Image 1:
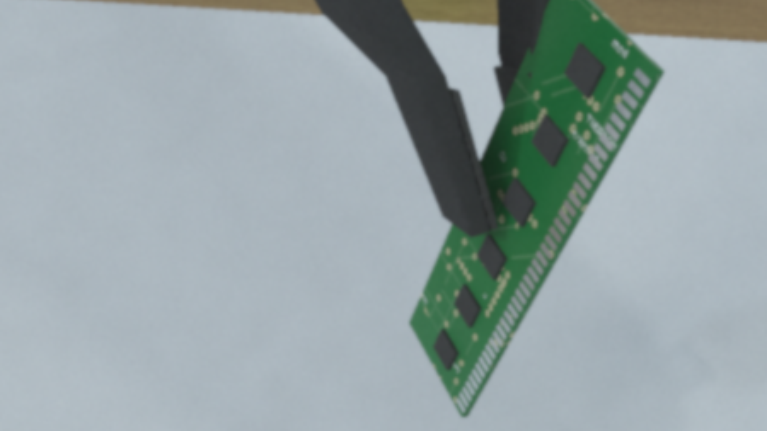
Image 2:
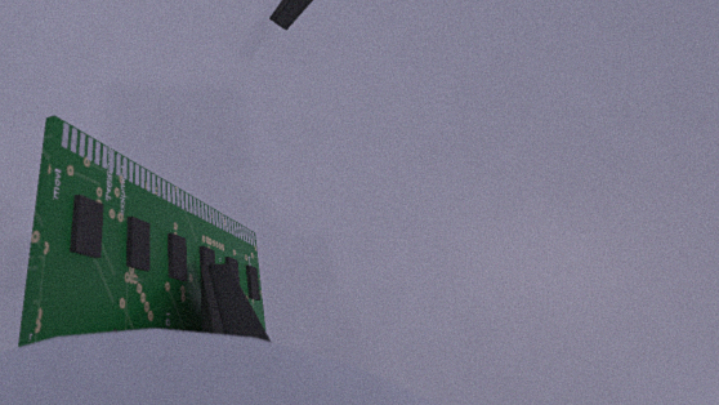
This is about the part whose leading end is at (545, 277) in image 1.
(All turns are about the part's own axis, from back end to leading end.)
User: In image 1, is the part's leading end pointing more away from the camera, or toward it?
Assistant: Toward
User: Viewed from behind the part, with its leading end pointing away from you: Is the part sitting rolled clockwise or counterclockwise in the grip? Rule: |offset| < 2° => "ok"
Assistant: Counterclockwise
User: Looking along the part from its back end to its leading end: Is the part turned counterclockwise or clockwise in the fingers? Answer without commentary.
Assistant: Counterclockwise
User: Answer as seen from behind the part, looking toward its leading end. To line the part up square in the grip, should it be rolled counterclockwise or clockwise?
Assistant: Clockwise
